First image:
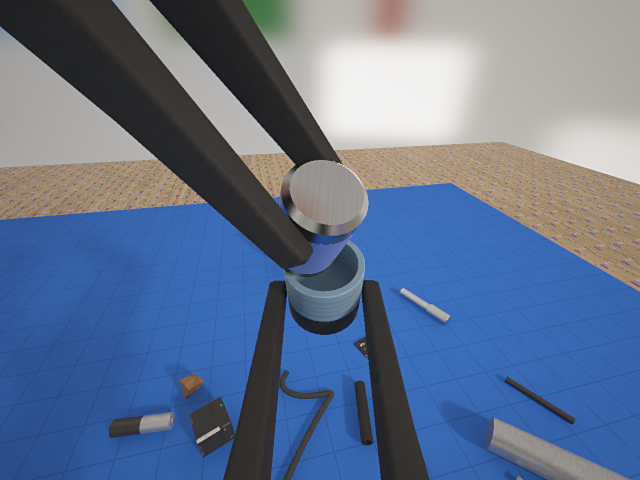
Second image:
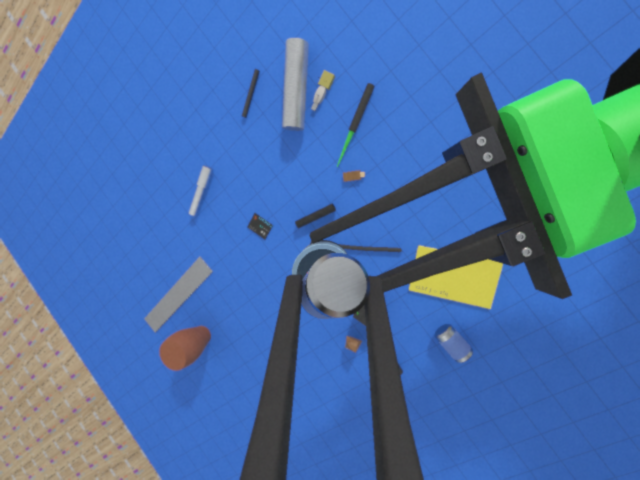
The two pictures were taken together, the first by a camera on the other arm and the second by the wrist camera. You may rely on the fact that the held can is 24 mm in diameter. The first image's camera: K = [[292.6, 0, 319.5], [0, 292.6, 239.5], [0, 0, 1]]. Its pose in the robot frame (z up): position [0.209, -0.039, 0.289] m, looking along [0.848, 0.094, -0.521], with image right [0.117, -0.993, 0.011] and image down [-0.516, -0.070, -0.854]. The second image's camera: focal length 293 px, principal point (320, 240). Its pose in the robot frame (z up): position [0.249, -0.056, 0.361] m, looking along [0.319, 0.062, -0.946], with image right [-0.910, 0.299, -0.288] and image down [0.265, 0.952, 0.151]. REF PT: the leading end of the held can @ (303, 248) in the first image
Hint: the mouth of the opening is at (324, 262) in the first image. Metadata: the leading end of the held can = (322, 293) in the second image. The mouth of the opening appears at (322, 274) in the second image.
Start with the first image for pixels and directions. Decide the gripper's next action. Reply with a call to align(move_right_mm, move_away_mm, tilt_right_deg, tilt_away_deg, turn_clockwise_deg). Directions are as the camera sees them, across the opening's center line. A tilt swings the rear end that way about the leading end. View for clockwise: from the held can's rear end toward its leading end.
align(7.8, -3.8, -12, 19, 0)
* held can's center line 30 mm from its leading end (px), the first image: (319, 209)
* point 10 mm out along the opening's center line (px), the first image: (323, 244)
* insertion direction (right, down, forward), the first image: [0.01, 0.69, 0.73]
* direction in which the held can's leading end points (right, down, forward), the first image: [-0.21, 0.41, 0.89]
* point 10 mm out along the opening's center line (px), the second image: (321, 278)
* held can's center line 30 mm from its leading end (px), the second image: (334, 286)
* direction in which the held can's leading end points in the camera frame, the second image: [-0.16, 0.27, 0.95]
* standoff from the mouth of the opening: 4.0 mm
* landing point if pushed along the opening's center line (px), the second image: (322, 291)
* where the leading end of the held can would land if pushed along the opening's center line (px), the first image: (303, 255)
